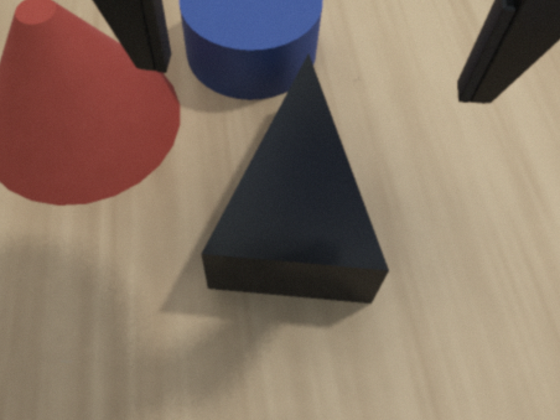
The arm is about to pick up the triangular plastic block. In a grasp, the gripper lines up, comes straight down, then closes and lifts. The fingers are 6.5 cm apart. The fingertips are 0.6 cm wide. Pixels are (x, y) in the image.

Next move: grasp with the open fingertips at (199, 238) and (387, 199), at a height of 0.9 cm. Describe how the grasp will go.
It's held firmly, and lifts cleanly.
